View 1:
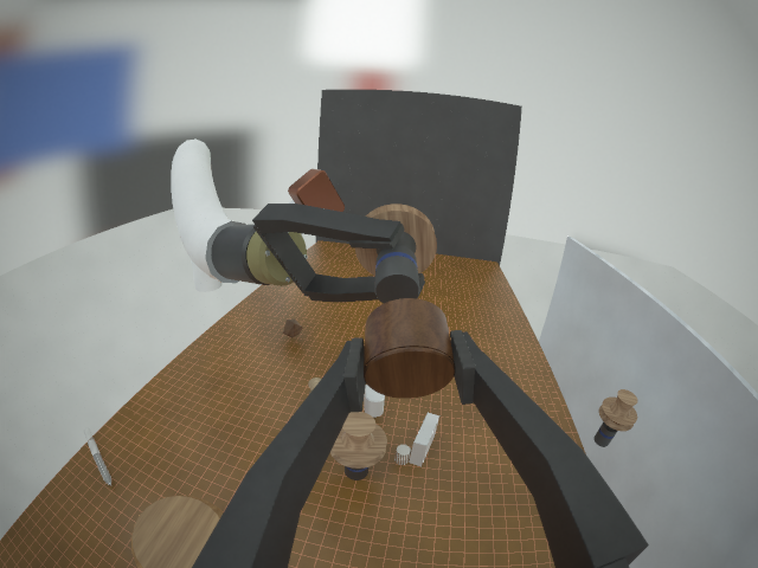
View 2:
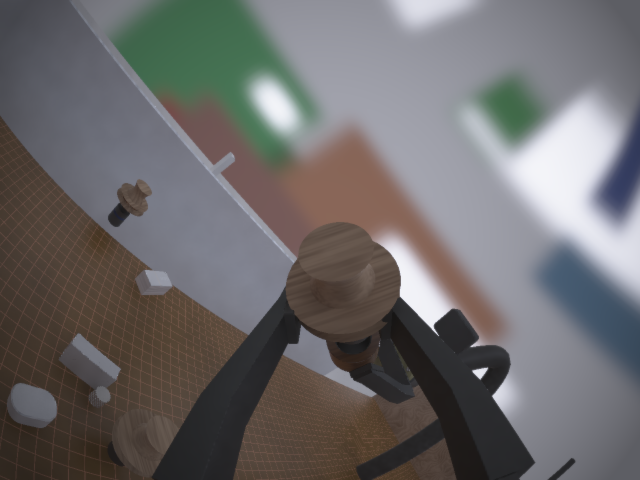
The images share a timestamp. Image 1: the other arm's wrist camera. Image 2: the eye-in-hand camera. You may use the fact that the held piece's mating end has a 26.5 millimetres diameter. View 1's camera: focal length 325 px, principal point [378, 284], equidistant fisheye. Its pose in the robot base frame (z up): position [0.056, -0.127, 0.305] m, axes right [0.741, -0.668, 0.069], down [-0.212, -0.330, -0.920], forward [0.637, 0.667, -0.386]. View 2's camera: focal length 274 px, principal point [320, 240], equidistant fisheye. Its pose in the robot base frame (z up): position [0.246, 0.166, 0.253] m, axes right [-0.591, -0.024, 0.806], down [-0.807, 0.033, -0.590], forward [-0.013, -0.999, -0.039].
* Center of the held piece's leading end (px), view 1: [397, 291]
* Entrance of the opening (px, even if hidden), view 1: [406, 327]
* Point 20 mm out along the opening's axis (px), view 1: [404, 300]
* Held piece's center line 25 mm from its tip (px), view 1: [396, 266]
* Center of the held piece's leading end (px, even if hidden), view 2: [352, 326]
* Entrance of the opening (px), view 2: [353, 337]
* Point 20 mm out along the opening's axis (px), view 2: [352, 326]
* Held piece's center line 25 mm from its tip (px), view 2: [349, 310]
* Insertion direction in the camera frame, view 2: [0.13, 0.66, 0.74]
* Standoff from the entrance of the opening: 28.4 mm
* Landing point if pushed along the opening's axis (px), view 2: [353, 341]
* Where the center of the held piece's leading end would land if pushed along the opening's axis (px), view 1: [399, 328]
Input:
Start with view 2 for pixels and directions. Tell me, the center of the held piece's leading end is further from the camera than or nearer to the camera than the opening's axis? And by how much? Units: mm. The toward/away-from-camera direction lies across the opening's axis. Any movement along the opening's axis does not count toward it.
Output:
Nearer, 3.7 mm
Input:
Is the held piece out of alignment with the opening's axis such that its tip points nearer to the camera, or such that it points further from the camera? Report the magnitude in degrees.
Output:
0°
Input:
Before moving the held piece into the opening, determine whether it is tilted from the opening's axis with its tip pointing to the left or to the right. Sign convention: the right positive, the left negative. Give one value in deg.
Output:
4
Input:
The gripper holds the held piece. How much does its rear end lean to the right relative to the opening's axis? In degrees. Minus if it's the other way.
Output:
-4
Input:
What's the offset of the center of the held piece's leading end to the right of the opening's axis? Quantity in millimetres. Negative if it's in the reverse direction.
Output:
0.1
